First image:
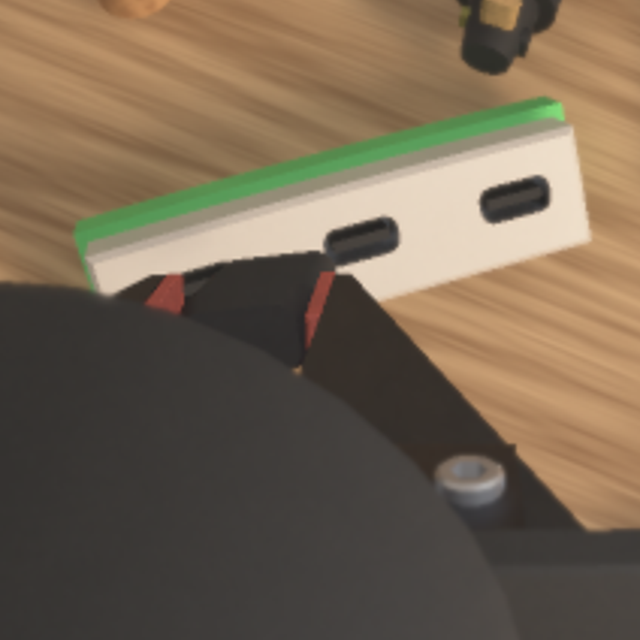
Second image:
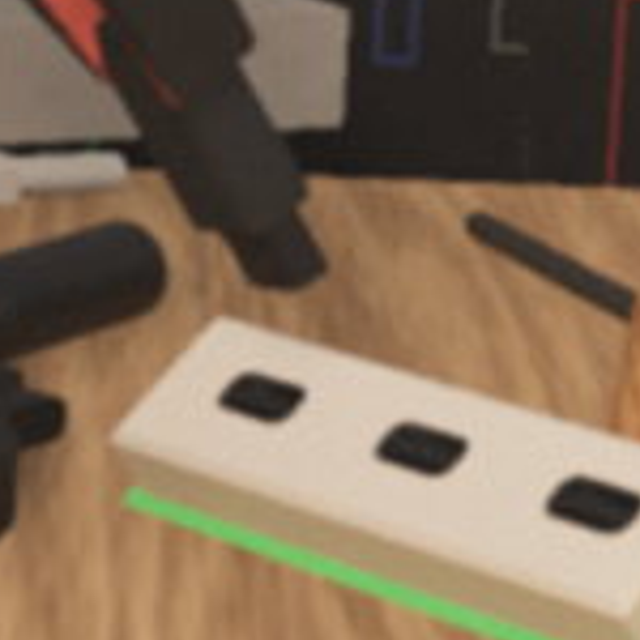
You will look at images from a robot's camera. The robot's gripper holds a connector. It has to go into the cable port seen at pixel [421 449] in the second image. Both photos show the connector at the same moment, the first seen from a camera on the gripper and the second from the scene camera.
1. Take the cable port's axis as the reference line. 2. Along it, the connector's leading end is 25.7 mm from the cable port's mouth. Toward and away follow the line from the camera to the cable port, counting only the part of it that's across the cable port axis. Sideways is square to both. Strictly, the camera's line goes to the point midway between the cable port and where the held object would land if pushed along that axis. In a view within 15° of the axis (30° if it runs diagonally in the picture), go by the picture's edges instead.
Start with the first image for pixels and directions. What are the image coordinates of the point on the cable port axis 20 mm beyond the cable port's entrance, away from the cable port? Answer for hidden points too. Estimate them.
(380, 268)

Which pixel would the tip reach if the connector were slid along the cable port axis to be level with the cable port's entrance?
(275, 239)

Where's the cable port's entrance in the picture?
(362, 241)

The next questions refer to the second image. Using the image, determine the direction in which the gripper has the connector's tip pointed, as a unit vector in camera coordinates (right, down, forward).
[0.42, 0.84, 0.34]

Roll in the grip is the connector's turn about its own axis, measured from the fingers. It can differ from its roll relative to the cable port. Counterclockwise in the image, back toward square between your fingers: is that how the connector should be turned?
No

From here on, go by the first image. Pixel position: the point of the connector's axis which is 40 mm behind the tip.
(248, 332)

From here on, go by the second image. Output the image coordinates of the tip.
(289, 276)

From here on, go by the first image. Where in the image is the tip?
(289, 275)

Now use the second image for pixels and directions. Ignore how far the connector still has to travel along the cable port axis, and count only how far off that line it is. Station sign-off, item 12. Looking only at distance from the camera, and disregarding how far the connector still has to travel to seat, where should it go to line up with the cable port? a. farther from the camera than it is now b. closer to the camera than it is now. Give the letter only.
b

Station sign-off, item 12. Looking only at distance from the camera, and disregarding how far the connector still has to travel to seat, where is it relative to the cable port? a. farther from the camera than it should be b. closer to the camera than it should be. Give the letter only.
a

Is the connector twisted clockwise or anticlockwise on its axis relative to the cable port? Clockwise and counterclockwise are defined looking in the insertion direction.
clockwise

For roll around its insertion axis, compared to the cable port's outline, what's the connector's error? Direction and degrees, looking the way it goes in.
Clockwise 6.1°

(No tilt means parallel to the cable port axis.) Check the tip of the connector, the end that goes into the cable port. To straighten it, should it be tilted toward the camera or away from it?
Away from it

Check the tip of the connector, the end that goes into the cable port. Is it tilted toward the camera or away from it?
Toward the camera

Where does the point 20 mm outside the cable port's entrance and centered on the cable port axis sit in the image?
(365, 354)

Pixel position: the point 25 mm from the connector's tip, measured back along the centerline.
(208, 132)

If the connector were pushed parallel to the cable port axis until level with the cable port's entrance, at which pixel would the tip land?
(361, 396)

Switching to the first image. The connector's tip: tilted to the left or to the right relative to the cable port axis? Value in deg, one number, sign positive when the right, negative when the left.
11.1

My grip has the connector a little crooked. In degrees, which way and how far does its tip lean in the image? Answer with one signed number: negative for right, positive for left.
-11.1°
